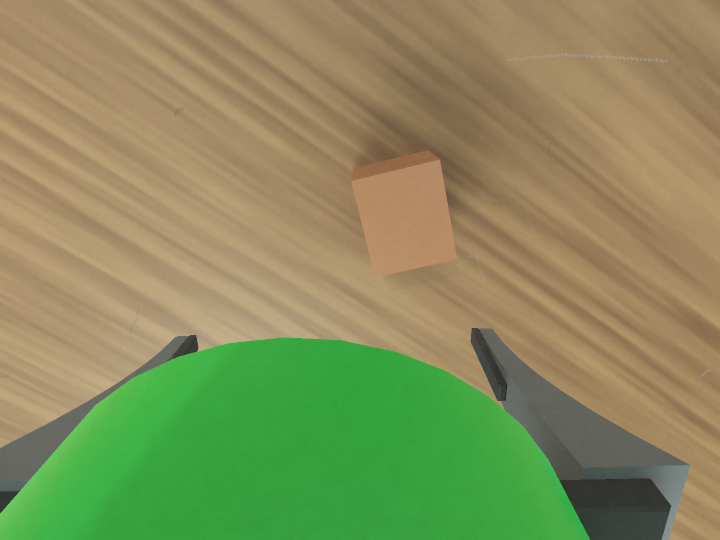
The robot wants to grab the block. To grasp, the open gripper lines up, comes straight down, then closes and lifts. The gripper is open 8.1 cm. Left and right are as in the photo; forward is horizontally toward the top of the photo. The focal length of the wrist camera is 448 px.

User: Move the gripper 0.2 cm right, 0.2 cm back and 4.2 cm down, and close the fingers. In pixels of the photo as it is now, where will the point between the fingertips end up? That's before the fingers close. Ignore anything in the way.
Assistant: (344, 289)

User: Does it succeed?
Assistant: No.

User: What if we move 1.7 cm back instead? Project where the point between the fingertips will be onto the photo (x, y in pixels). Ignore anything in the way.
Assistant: (334, 385)

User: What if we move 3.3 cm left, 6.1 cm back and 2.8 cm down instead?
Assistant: (259, 436)

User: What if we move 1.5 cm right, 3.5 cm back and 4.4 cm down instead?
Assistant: (377, 361)

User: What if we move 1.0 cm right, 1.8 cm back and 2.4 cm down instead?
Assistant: (366, 349)

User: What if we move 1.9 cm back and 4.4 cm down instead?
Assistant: (341, 325)

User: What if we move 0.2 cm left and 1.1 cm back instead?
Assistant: (327, 369)
